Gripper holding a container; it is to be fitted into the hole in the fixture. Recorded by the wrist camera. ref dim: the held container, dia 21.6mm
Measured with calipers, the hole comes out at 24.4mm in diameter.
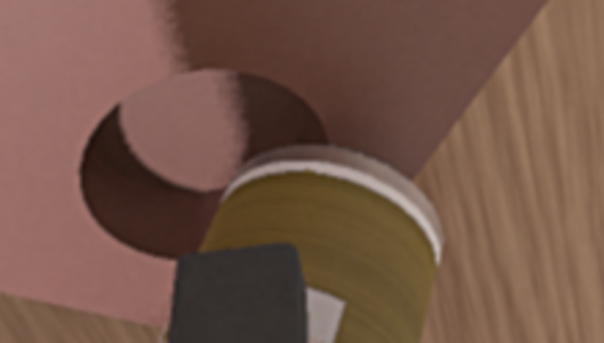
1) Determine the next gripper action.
Tilt the container's rear end 26° right and 5° to the near side, pivoting on its leading end. Shift the container 12 mm left and 4 mm to the near side. Then slide it straight in.
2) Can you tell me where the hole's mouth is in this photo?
(209, 171)
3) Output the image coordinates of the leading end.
(339, 208)
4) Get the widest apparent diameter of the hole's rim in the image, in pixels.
253 px
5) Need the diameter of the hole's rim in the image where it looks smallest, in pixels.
189 px
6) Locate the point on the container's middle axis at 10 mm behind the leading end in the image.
(312, 289)
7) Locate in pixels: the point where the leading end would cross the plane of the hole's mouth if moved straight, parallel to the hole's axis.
(329, 173)
